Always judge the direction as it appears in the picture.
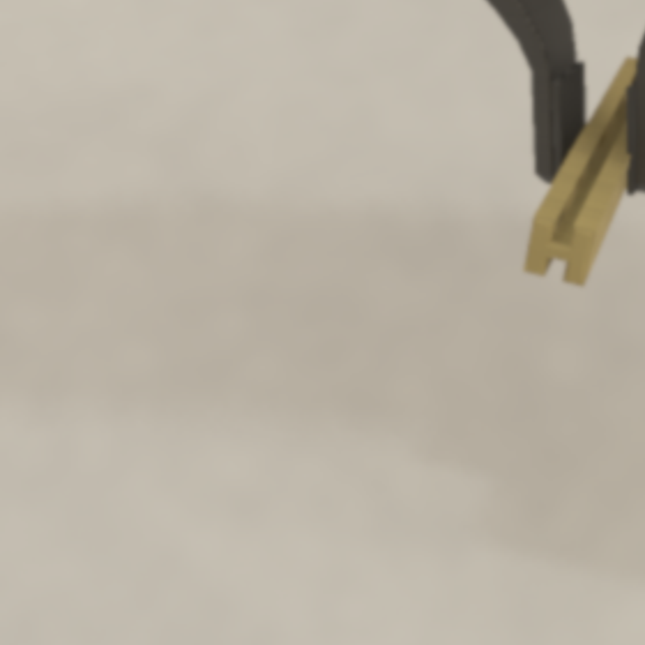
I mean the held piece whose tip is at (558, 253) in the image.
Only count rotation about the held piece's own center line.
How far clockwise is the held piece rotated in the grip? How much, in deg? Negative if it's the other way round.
12
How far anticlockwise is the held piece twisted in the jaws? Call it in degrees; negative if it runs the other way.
-12
